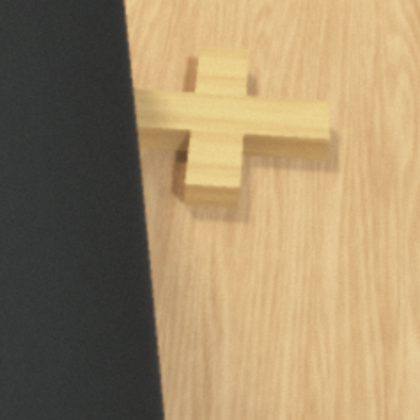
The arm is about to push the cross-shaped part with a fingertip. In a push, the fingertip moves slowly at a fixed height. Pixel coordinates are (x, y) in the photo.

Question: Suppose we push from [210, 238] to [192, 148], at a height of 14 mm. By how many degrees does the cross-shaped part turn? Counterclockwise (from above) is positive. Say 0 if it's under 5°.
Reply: -10
